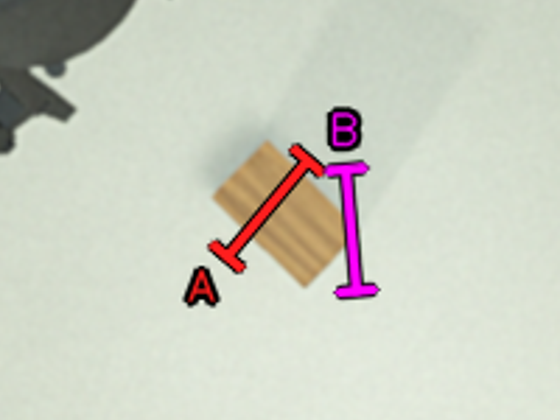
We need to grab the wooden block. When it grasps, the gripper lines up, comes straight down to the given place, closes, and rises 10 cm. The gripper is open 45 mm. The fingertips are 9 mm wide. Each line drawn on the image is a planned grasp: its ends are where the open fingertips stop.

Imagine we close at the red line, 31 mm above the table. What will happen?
It's held firmly, and lifts cleanly.
